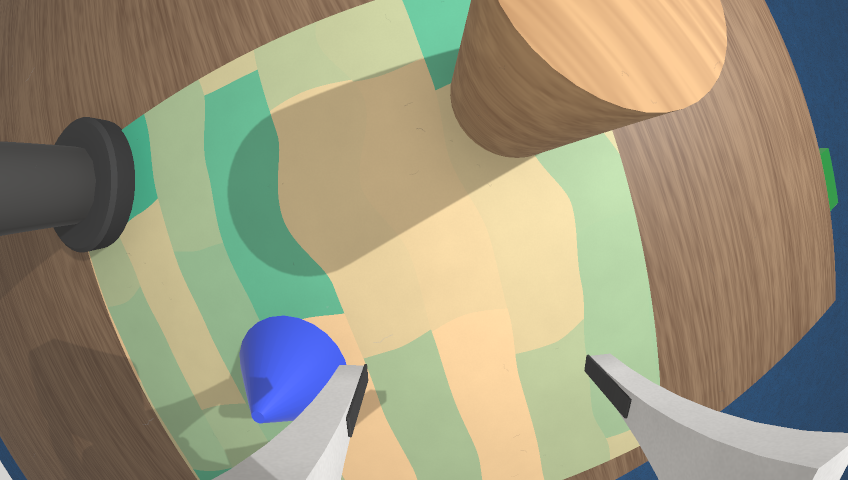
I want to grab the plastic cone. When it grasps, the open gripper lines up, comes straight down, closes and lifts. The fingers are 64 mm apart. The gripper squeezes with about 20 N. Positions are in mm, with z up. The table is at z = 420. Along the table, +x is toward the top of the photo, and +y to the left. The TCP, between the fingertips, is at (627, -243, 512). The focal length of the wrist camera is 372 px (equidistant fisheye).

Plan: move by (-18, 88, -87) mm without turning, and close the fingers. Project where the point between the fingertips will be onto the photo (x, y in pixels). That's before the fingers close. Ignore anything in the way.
(291, 322)

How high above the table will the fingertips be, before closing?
6 mm

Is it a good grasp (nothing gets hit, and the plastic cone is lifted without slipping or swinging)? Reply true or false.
false

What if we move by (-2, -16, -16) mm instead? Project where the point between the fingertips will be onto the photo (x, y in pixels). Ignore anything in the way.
(521, 351)

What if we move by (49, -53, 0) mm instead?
(658, 202)
